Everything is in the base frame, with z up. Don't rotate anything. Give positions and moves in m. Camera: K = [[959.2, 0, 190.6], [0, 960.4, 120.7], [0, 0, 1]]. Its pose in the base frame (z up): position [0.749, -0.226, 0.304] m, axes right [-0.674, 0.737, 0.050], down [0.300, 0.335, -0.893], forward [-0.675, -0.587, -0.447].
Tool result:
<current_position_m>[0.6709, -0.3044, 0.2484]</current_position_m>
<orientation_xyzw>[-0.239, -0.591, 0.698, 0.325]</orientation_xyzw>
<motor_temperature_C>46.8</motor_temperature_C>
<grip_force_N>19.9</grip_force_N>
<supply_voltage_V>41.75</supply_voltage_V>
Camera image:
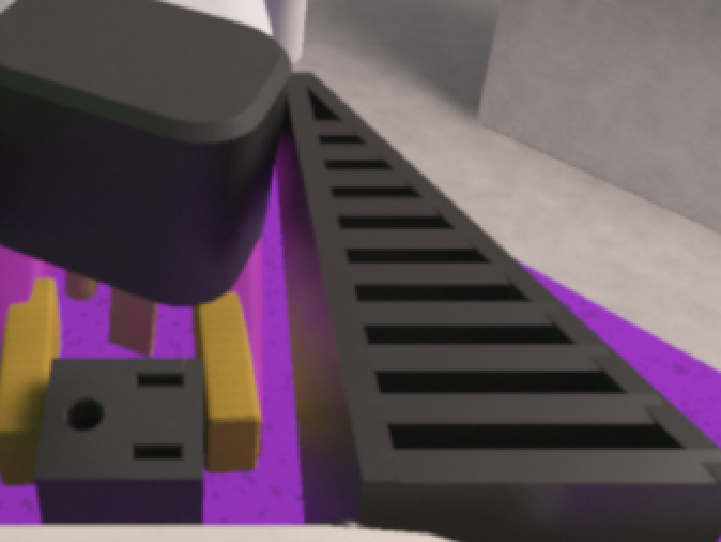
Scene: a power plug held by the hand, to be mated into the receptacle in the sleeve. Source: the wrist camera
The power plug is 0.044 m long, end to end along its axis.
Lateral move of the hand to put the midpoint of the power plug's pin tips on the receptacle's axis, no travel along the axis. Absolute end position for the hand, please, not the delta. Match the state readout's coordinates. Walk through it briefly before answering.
Now at [0.6709, -0.3044, 0.2484]
Move by [0.0047, 0.0051, -0.0012]
x: 0.6709 + 0.0047 = 0.6756
y: -0.3044 + 0.0051 = -0.2993
z: 0.2484 - 0.0012 = 0.2472
=> [0.6756, -0.2993, 0.2472]
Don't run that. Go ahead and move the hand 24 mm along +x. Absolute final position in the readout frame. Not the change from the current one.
[0.6949, -0.3044, 0.2484]
